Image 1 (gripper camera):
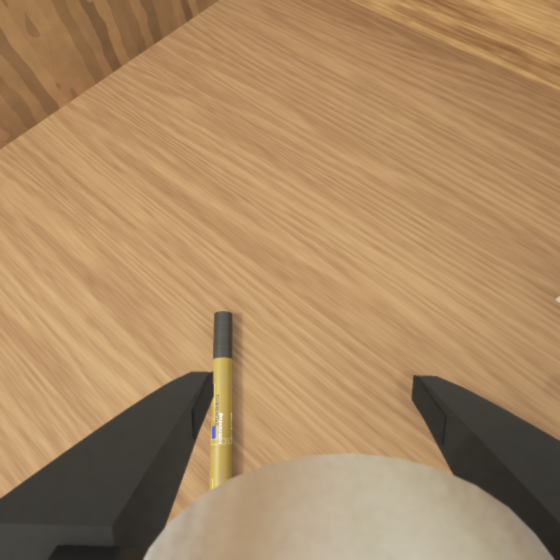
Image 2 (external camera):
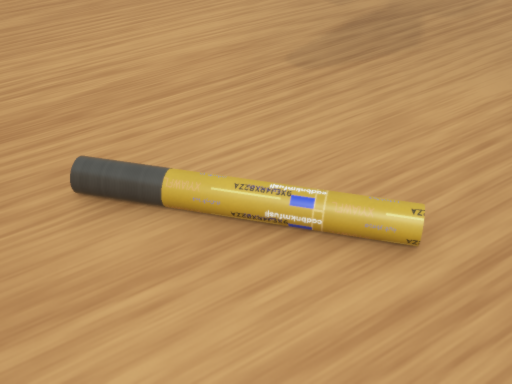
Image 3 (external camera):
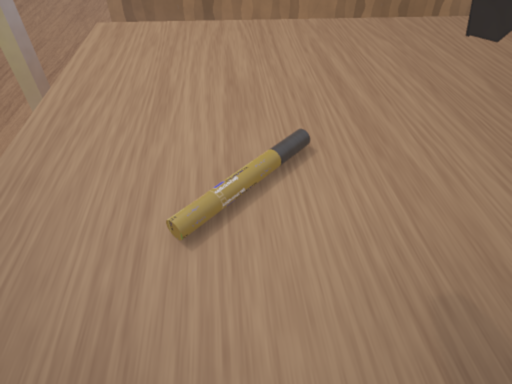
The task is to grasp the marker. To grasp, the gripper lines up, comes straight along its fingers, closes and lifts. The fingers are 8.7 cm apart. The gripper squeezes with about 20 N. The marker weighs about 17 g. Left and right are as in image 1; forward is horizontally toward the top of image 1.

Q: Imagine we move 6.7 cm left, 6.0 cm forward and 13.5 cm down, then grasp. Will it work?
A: Yes.

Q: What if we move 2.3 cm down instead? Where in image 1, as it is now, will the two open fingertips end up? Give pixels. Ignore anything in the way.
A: (222, 389) and (397, 392)

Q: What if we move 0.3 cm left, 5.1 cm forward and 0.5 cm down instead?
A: (217, 282) and (388, 284)

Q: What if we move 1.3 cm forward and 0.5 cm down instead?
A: (217, 356) and (404, 359)

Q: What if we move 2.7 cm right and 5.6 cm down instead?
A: (278, 395) and (428, 398)

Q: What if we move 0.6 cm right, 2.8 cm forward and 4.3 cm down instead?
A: (241, 344) and (390, 346)

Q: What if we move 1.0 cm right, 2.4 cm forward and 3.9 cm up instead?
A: (223, 302) and (464, 304)

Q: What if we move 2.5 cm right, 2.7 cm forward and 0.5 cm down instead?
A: (270, 327) and (451, 329)

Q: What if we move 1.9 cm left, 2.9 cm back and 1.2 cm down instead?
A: (171, 455) and (369, 460)
